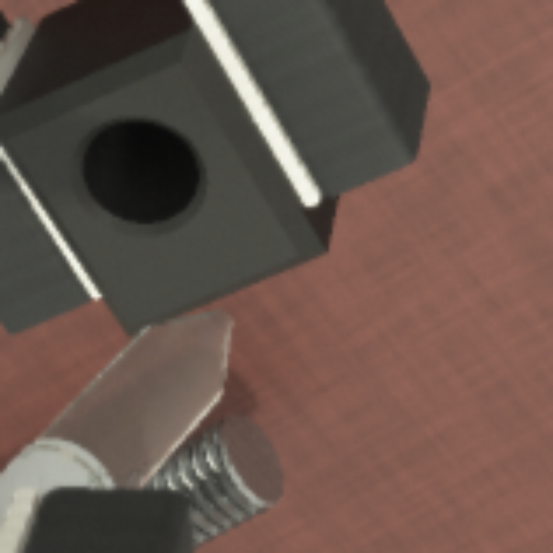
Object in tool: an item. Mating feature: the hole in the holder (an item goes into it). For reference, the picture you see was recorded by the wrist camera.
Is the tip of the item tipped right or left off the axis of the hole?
right
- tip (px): (221, 320)
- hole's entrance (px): (138, 177)
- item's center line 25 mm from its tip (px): (81, 472)
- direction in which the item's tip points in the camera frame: [0.34, -0.37, 0.86]
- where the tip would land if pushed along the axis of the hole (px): (252, 207)
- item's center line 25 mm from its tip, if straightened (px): (175, 487)
